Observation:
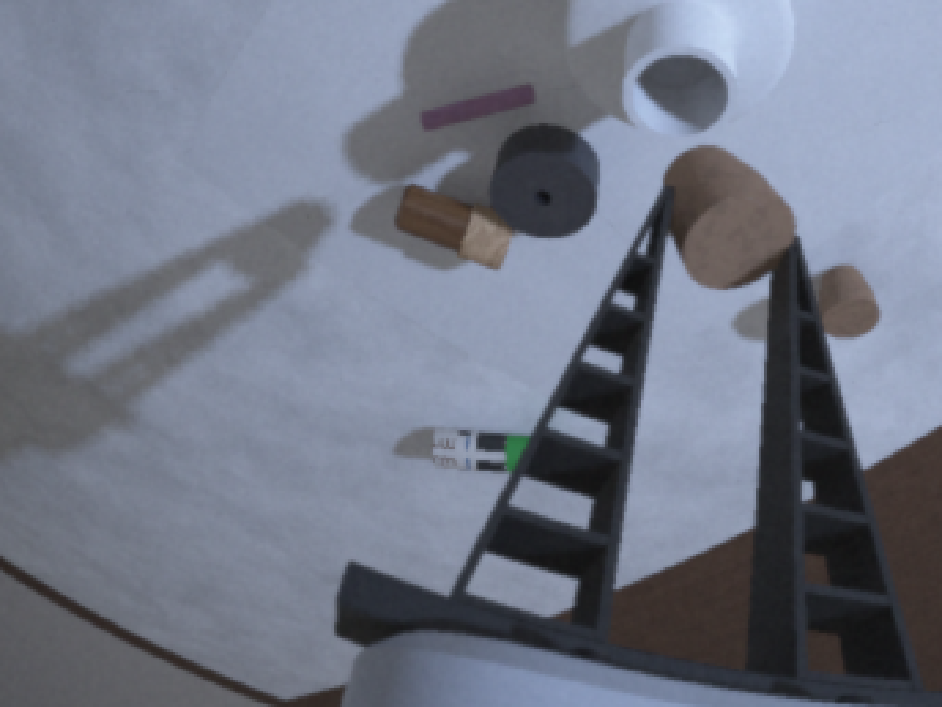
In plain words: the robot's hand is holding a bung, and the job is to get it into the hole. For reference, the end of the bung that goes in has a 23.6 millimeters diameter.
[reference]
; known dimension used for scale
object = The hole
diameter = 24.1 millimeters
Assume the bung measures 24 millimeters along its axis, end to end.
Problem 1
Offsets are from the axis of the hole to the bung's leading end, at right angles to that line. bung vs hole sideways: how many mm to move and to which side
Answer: 3.5 mm, left
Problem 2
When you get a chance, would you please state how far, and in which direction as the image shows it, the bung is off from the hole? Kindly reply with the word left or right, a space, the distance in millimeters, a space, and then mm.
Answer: right 3.5 mm
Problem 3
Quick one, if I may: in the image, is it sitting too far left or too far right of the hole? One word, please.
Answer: right
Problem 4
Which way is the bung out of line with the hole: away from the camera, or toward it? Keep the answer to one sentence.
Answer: It is out of line away from the camera.
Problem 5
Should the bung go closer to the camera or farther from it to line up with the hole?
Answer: Closer
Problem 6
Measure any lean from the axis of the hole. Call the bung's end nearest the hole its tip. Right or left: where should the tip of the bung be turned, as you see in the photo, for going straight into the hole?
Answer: right
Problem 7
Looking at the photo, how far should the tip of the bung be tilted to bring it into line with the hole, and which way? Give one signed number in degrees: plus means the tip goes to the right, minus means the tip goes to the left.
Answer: 18°
